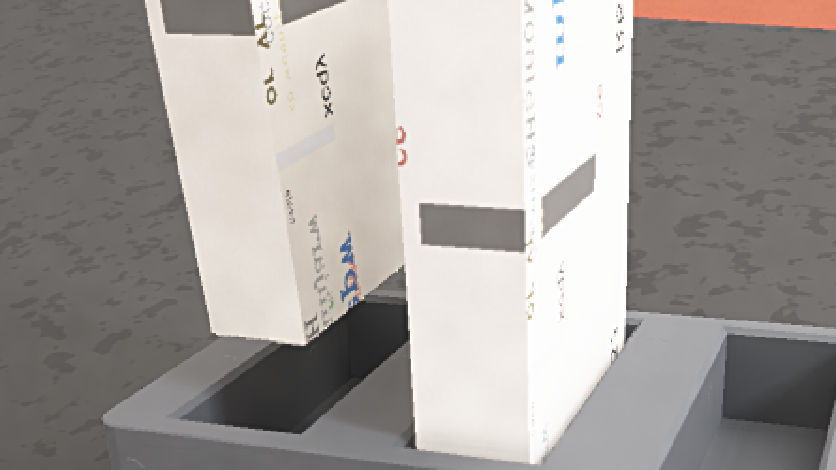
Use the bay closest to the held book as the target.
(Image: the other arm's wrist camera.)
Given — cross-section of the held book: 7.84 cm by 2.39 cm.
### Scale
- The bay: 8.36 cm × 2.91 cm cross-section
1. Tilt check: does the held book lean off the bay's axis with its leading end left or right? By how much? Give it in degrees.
Right, 3°

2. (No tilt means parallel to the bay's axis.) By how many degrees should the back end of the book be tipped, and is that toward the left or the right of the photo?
3°, toward the right.

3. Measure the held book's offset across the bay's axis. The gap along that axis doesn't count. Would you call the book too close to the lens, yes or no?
No

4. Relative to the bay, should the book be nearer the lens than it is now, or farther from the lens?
Nearer

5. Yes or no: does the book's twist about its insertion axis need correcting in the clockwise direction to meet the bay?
No

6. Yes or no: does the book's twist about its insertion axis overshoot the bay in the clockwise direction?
Yes

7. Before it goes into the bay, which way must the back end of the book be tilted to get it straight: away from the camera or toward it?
The back end must be tilted 4° away from the camera.

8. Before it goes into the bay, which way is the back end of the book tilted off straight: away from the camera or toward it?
The back end is tilted 4° toward the camera.
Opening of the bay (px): (324, 353)
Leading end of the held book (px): (344, 277)
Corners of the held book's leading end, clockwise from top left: (217, 336), (377, 221), (451, 227), (303, 347)
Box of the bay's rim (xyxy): [174, 294, 445, 431]
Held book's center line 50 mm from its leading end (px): (315, 63)
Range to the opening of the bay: 29.3 cm
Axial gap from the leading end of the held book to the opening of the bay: 1.35 cm
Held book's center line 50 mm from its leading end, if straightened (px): (325, 60)
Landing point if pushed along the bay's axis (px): (349, 329)
